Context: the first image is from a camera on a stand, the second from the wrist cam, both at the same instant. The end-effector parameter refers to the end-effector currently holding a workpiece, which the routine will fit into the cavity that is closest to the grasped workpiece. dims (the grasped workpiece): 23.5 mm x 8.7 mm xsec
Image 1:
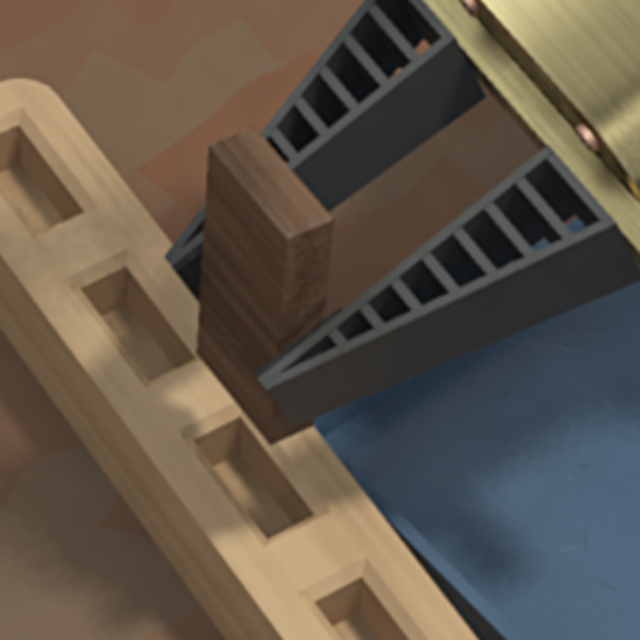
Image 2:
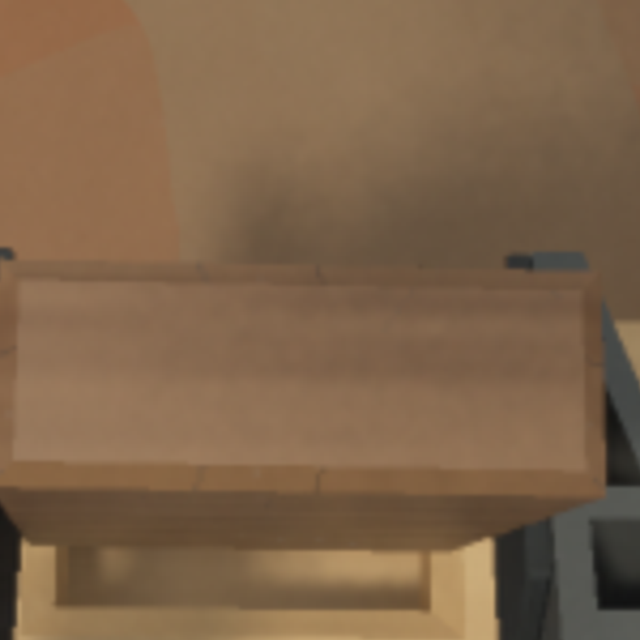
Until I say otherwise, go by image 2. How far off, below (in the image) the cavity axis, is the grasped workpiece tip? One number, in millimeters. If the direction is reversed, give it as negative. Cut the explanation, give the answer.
0

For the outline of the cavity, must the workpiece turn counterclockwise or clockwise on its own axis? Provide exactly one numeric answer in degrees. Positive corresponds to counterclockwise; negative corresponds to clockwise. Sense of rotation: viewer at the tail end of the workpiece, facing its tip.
0

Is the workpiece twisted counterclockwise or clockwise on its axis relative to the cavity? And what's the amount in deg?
0°

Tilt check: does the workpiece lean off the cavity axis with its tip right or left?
Left

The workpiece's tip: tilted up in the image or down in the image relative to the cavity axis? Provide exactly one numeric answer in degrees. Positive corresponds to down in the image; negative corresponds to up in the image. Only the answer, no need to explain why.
-5

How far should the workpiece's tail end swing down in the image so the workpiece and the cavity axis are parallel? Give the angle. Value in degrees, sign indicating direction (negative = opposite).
-5
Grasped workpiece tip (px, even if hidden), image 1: (254, 393)
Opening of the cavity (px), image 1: (253, 470)
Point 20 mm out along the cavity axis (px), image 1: (254, 403)
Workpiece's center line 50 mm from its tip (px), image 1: (270, 184)
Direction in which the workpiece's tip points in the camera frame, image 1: [-0.07, 0.67, 0.74]
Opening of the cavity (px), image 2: (243, 529)
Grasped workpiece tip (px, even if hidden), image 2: (240, 472)
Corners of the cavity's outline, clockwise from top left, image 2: (57, 452), (431, 456), (433, 607), (52, 603)
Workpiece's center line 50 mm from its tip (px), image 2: (298, 379)
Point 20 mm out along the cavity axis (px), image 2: (242, 480)
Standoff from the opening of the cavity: 23 mm
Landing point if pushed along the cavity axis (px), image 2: (242, 528)
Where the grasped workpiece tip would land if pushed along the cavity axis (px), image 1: (253, 471)
